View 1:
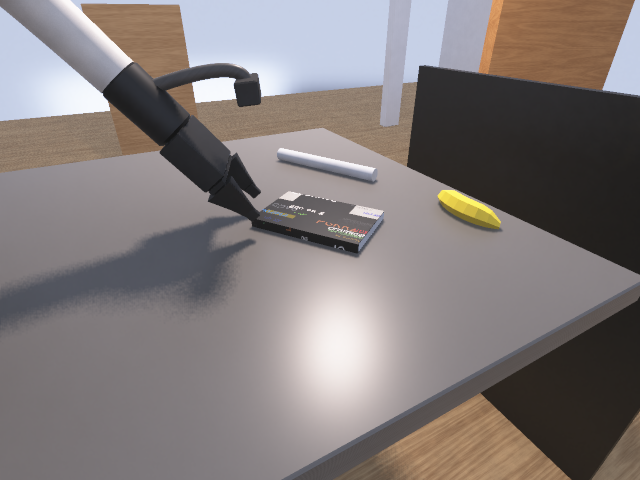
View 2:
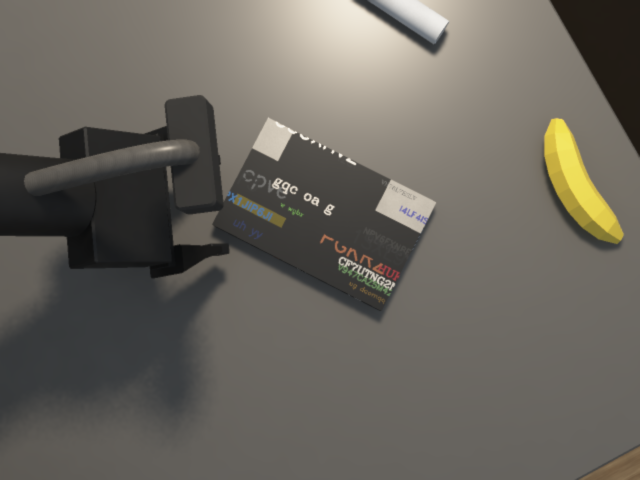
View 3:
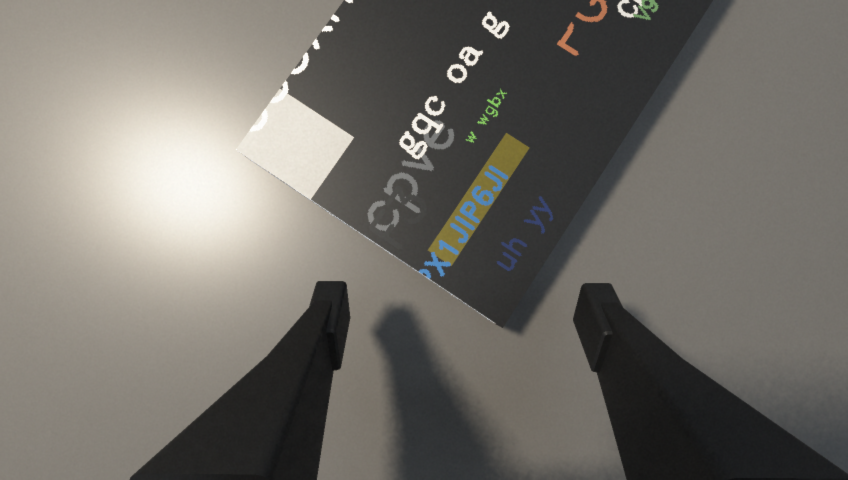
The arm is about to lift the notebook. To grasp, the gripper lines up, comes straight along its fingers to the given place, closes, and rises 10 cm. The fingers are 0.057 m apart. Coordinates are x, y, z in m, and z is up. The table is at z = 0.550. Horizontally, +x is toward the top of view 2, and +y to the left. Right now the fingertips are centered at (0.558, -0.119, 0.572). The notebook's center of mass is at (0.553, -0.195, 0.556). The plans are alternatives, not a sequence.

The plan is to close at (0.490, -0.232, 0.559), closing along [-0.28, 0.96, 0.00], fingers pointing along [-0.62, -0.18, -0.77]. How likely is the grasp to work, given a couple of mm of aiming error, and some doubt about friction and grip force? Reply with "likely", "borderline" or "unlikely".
unlikely

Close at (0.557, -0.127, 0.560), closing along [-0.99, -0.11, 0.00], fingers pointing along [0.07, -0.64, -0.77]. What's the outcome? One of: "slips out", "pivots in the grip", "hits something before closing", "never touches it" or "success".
slips out

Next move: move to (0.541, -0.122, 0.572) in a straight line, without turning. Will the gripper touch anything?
No.

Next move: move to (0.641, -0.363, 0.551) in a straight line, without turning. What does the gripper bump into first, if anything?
The notebook
